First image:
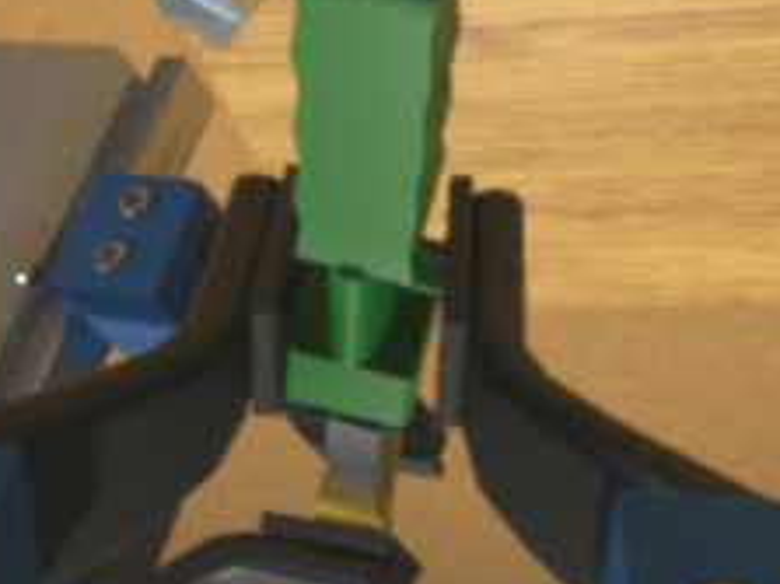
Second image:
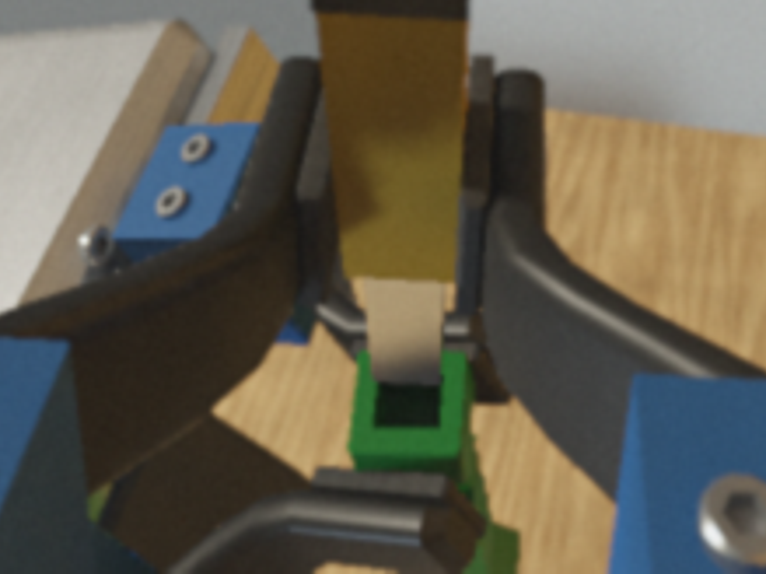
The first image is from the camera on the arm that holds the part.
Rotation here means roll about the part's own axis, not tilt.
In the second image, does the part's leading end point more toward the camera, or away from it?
Toward
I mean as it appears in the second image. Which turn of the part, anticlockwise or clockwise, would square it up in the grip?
Clockwise
